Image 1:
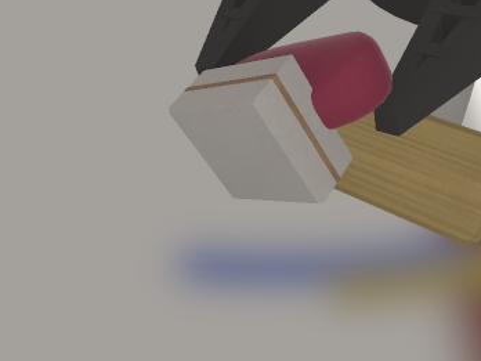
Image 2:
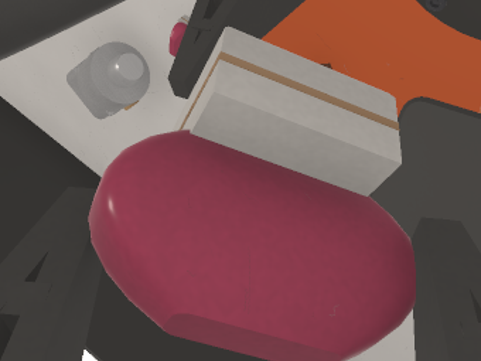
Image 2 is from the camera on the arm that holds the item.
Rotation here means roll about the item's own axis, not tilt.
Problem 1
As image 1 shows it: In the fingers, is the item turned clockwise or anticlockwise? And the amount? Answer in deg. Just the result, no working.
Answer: Anticlockwise, 22 deg

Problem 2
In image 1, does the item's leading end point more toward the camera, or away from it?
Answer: Toward

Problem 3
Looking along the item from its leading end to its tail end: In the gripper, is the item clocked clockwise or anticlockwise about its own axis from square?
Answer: Anticlockwise
